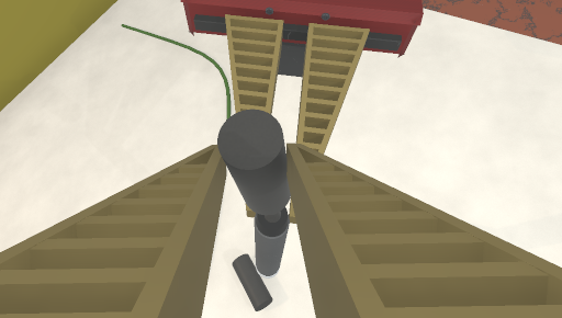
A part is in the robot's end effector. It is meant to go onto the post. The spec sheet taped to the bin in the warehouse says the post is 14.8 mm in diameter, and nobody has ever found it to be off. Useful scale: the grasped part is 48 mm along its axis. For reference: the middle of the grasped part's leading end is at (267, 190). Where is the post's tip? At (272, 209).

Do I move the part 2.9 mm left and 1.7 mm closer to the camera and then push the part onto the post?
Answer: No. That move goes the wrong way. Swing the part's back end 7° right and 3° farther from the camera, pivoting on its leading end. Move the part 2.9 mm right and 1.7 mm closer to the camera. Then guide it straight on.
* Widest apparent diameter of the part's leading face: 49 px
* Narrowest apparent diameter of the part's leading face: 47 px
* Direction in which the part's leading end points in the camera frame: [0.12, 0.52, 0.85]
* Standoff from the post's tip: 17.3 mm
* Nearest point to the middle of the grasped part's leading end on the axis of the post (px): (274, 195)
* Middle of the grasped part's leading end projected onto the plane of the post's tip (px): (266, 205)
